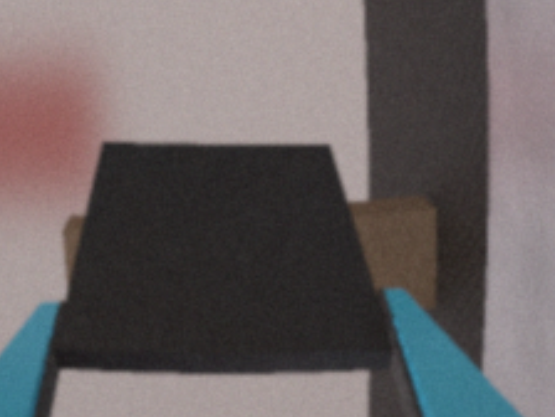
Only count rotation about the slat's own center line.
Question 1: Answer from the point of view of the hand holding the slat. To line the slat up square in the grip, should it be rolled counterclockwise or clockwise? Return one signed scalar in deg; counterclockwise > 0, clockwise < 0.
3.1

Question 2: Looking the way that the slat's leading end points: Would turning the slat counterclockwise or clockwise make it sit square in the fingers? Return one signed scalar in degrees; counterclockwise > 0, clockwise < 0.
3.1
